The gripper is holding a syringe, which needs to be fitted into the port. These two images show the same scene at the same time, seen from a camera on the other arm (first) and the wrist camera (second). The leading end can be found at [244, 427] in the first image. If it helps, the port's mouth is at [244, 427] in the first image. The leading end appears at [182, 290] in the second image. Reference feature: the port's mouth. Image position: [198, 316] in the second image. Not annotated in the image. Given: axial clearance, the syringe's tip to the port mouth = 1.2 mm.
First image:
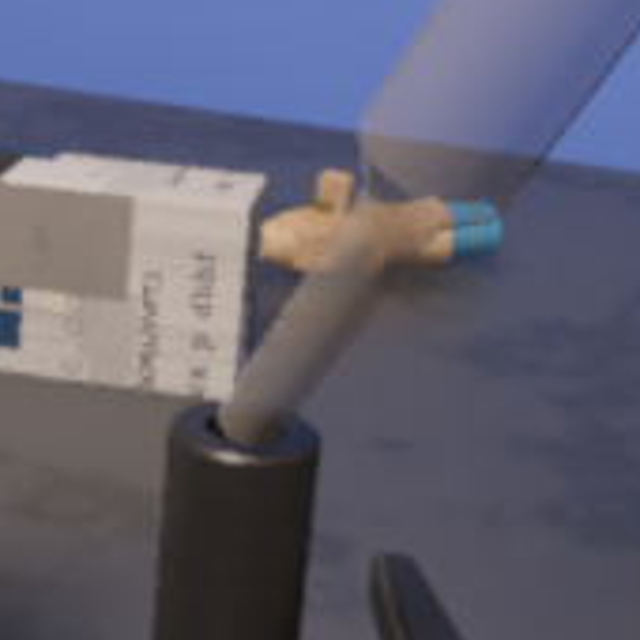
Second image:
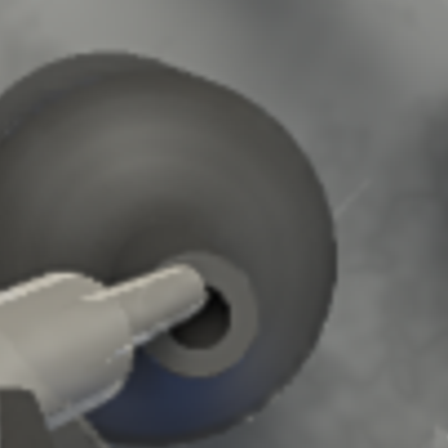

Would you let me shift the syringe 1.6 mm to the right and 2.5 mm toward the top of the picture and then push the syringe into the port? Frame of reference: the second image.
No. That move goes the wrong way. Swing the syringe's tail end 29° to the right, pivoting on its leading end. Move the syringe 1.6 mm to the right and 2.5 mm toward the bottom of the picture. Then guide it straight in.
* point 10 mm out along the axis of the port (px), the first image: [256, 298]
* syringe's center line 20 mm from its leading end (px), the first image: [394, 218]
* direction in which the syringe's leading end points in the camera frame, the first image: [-0.44, 0.74, 0.52]
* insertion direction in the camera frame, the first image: [-0.06, 0.96, 0.28]
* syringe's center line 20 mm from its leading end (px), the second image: [91, 331]
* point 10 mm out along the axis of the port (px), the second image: [214, 336]
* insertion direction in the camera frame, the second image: [0.00, -0.01, 1.00]
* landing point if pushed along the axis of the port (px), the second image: [180, 288]
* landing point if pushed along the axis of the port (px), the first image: [243, 443]
